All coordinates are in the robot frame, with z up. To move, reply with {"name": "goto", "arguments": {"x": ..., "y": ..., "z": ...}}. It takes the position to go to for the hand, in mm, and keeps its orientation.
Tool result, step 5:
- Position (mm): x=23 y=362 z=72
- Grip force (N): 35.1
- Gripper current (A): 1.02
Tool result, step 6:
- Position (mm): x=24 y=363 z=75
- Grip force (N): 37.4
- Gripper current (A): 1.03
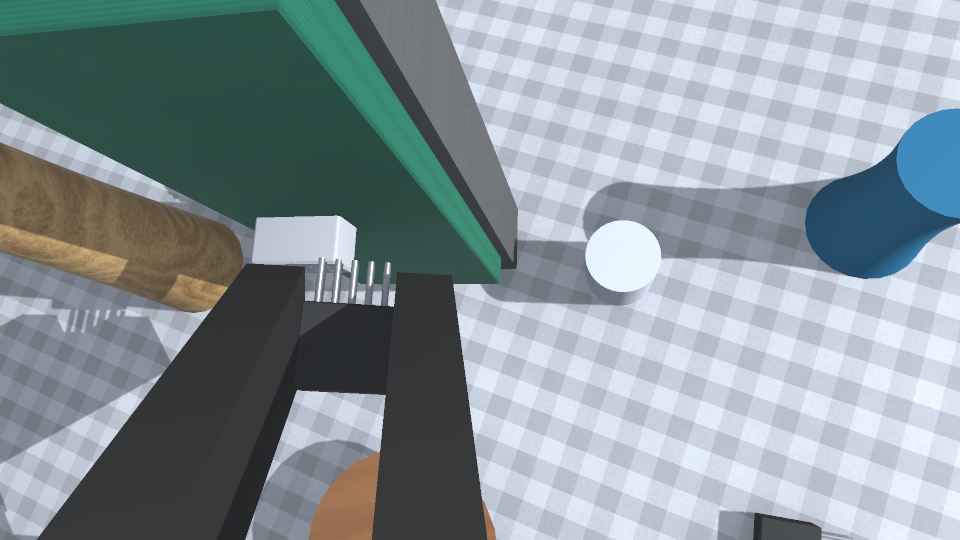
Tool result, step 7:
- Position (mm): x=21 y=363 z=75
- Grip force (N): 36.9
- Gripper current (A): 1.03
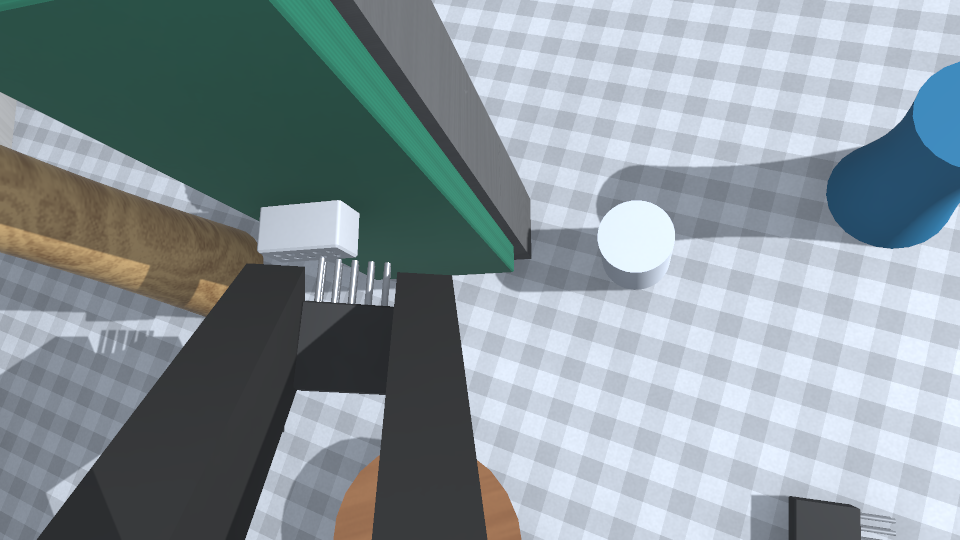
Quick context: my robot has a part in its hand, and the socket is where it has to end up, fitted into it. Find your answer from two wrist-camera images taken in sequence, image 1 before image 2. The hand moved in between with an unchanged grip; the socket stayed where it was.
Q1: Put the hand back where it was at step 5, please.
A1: {"name": "goto", "arguments": {"x": 23, "y": 362, "z": 72}}

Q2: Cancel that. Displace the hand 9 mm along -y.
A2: {"name": "goto", "arguments": {"x": 21, "y": 354, "z": 75}}

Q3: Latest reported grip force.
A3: 36.9 N
